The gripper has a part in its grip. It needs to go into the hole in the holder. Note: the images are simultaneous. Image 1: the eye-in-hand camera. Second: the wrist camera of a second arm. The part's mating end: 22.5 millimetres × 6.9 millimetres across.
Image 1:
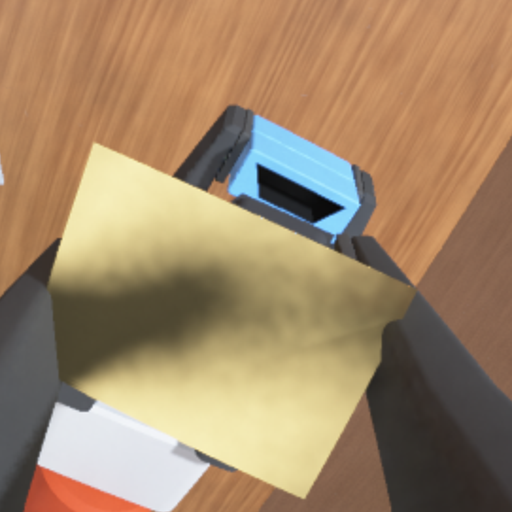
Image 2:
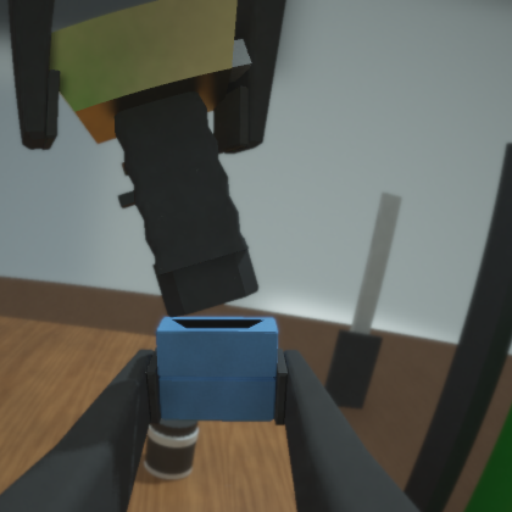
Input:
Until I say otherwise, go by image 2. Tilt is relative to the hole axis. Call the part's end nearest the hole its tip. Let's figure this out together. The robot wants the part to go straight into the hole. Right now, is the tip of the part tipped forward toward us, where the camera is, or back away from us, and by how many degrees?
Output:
Forward toward us, 10 degrees.

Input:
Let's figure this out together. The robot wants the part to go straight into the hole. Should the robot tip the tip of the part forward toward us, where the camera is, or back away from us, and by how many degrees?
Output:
Back away from us, 10 degrees.

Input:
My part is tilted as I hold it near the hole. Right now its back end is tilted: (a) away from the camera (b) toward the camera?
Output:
a

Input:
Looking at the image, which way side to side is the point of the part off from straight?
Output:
Right

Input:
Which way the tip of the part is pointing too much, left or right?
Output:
It points too much to the right.

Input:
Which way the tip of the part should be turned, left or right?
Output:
It should be turned to the left.

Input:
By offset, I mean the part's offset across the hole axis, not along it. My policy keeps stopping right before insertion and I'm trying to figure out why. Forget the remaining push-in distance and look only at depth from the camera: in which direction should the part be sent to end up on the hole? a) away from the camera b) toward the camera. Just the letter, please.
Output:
a

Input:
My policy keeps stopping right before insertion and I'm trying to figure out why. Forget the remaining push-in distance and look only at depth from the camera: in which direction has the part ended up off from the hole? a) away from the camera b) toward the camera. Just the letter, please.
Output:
b

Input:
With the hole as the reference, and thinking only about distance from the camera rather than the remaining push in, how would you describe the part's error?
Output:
Closer to the camera than the target
